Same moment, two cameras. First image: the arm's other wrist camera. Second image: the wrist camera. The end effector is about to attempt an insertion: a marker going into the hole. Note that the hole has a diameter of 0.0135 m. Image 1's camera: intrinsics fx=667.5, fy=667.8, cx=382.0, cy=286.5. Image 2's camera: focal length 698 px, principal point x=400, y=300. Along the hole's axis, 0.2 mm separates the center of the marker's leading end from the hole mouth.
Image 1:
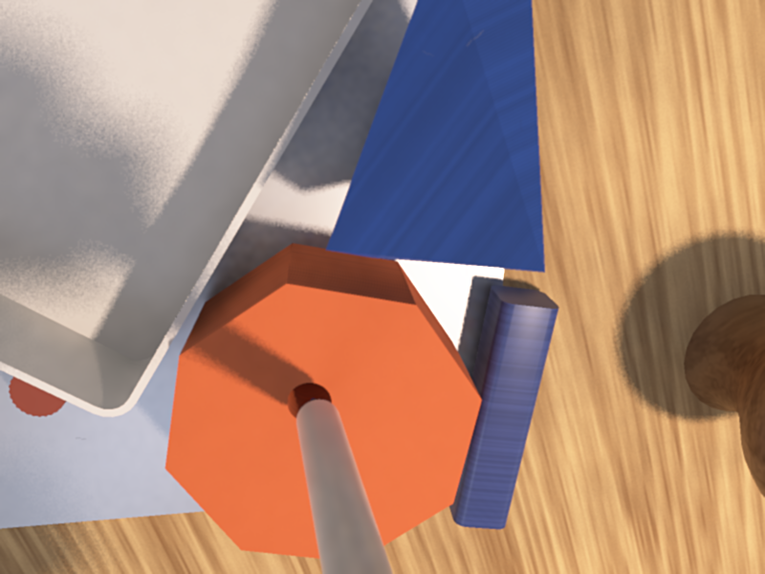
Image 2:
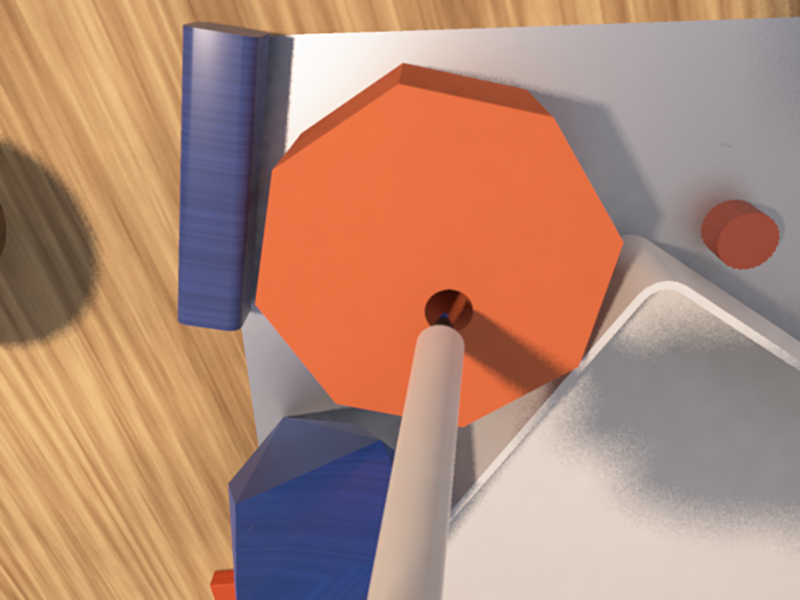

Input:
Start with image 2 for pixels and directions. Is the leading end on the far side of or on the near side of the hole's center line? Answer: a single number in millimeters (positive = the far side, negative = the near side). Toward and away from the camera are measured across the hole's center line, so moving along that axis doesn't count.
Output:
0.8
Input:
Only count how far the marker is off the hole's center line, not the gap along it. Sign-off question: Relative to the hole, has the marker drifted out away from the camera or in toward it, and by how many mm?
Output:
Out away from the camera, 0.8 mm
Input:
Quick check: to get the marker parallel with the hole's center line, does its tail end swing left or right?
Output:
right
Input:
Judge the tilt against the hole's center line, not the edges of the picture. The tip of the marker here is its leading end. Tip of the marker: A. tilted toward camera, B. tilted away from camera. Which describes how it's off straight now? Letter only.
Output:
A
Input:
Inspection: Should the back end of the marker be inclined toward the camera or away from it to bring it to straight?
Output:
The back end should be inclined 5° toward the camera.
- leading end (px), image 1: x=313, y=400
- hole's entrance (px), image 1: x=309, y=402
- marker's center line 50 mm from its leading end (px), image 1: x=333, y=479
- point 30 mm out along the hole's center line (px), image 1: x=308, y=456
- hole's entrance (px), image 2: x=448, y=311
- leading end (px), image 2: x=444, y=314
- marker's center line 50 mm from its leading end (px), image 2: x=427, y=436
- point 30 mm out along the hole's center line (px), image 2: x=453, y=366
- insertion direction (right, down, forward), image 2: [0.03, -0.42, 0.91]
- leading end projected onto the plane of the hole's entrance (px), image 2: x=444, y=314
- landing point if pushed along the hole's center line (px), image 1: x=313, y=399
